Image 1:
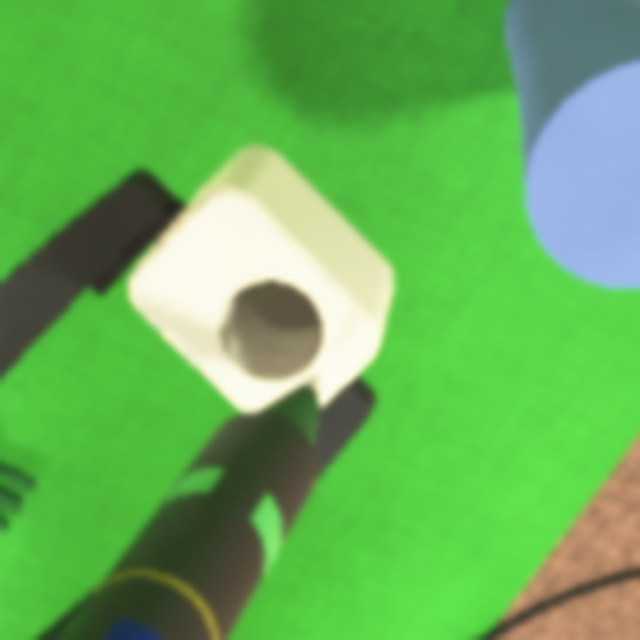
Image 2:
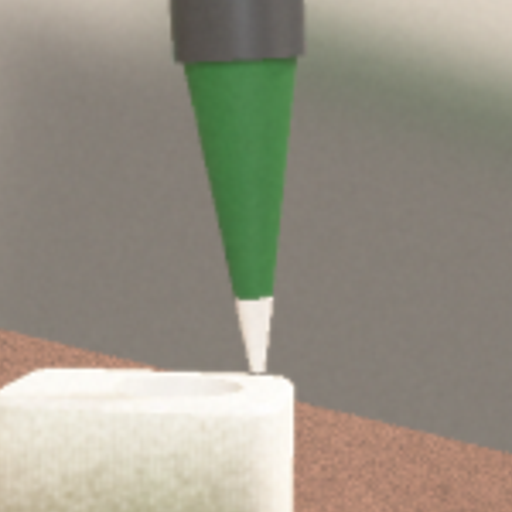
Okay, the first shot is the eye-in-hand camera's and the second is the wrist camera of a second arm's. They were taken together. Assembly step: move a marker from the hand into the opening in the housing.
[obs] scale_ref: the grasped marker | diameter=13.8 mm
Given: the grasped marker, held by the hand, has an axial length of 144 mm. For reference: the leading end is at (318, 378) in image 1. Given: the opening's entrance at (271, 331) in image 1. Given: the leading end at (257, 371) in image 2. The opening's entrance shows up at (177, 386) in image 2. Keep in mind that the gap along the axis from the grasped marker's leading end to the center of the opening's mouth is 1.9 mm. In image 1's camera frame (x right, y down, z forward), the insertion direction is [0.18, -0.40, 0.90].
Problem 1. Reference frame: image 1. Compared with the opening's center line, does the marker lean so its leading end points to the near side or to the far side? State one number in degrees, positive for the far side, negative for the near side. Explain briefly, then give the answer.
If it were straight, the marker would be seen about 18° from end-on
It's seen about 22° from end-on
Its tail end leans 22 - 18 = 4° to the far side, so its leading end points to the near side
Answer: -4

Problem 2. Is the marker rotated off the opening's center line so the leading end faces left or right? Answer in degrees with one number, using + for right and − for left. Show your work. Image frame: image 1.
Leading end at (318, 378)
50 mm back along its center line: (226, 517)
If it were straight, that would be at (273, 510)
The difference has a component of 40.9 px left
At about 8.97 px/mm, that's 40.9 / 8.97 = 4.6 mm
Its tail end leans asin(4.6 / 50) = 5° that way, so its leading end points right
Answer: 5

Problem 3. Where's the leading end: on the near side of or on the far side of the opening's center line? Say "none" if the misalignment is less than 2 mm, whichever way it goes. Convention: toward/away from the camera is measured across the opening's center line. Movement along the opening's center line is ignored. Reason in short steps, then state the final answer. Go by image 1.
Image 1: leading end at (318, 378), opening at (271, 331)
Image 2: leading end at (257, 371), opening at (177, 386)
Let g be the gap along the axis, d the offset away from image 1's camera, and s the offset to the right in image 1
s ≈ 8.1 mm
In image 1 it looks 3.2 mm out along the axis: 0.29 g + 0.95 d - 0.05 s = 3.2
In image 2 it looks 1.7 mm out along the axis: 0.99 g - 0.16 d + 0.04 s = 1.7
Solving: g = 1.9 mm, d = 3.2 mm
Answer: far side
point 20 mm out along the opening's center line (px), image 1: (252, 374)
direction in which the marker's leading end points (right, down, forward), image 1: [0.28, -0.41, 0.87]
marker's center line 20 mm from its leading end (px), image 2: (247, 187)
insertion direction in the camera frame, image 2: [-0.02, 0.99, 0.16]
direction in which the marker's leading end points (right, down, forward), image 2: [0.05, 0.97, 0.24]
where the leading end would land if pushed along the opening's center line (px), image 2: (257, 388)
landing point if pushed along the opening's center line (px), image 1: (319, 374)

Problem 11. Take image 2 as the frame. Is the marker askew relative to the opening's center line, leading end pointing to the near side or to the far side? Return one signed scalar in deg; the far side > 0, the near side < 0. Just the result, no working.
5

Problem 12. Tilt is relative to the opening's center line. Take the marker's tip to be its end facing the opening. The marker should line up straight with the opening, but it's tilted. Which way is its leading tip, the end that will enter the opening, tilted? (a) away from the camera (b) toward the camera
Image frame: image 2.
a
